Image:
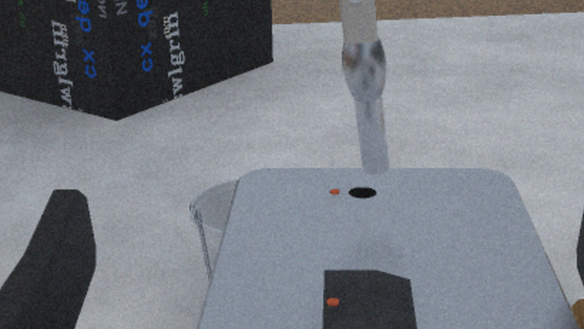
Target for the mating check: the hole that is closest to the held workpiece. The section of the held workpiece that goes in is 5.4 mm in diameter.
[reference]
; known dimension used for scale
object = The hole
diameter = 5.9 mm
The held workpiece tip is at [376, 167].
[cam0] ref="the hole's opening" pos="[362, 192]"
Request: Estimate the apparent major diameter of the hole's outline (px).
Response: 28 px

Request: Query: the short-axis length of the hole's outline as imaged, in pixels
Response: 11 px

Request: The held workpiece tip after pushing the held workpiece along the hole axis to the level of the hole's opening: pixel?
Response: [375, 212]

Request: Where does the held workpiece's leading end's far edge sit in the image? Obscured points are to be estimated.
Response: [375, 160]

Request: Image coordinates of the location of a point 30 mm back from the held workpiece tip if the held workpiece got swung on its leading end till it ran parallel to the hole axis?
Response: [378, 13]

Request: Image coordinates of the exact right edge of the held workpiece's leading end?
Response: [390, 166]

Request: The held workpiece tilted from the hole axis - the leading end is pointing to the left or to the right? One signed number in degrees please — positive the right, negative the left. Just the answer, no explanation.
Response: 6

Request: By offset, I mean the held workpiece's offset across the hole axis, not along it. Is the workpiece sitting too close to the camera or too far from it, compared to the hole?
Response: Too close

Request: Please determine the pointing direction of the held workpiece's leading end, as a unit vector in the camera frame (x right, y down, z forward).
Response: [0.12, 0.84, 0.53]

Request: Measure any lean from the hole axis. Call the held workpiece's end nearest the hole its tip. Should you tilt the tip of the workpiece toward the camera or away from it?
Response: toward

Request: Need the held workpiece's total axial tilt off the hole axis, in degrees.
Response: 12°
